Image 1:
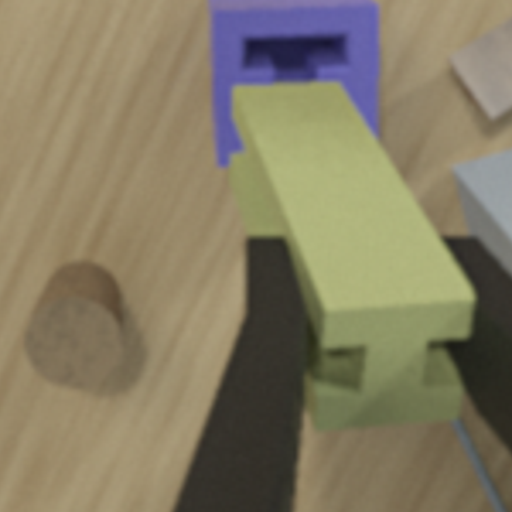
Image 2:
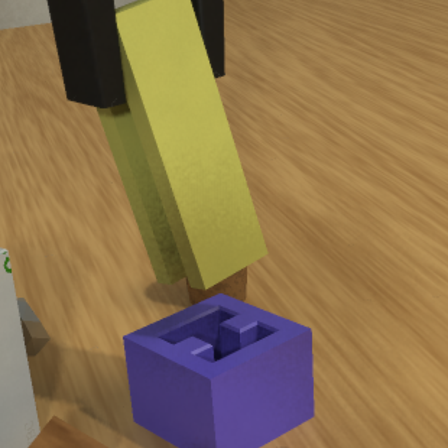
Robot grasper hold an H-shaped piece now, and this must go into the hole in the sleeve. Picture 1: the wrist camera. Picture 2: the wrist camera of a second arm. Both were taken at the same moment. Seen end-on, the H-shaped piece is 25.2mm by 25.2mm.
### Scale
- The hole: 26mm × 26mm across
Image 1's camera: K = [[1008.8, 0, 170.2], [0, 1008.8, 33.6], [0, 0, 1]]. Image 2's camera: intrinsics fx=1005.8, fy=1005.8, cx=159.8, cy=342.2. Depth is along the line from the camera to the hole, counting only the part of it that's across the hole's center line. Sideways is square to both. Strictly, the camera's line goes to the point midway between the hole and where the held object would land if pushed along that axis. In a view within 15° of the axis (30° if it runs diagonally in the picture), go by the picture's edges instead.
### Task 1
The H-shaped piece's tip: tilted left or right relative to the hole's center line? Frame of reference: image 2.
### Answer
right
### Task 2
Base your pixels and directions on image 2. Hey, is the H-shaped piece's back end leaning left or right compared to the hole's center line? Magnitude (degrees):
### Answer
left, 13°
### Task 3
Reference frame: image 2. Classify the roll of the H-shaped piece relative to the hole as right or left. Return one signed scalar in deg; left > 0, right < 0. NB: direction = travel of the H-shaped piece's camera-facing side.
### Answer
+2
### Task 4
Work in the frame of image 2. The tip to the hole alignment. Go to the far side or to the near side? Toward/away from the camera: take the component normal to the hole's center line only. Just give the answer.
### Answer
near side
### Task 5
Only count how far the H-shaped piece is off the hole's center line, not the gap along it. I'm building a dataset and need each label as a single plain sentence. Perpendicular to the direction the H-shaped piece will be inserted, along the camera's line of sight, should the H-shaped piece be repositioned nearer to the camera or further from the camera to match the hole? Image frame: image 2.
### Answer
It should be repositioned nearer to the camera.
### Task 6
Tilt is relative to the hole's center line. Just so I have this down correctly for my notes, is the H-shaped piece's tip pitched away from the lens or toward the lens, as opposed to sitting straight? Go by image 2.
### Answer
Toward
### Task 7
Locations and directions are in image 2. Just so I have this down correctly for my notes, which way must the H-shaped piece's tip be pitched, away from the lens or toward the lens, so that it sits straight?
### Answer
Away
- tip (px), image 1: (283, 131)
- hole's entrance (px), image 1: (296, 87)
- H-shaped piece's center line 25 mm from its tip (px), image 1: (309, 187)
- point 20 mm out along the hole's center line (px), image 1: (307, 109)
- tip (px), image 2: (212, 268)
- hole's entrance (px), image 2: (216, 332)
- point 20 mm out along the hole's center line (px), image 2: (211, 272)
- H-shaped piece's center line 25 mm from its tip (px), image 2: (187, 192)
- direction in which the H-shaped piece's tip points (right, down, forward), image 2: [0.32, 0.88, 0.35]
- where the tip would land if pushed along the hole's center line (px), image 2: (216, 321)
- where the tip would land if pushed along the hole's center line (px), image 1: (275, 110)
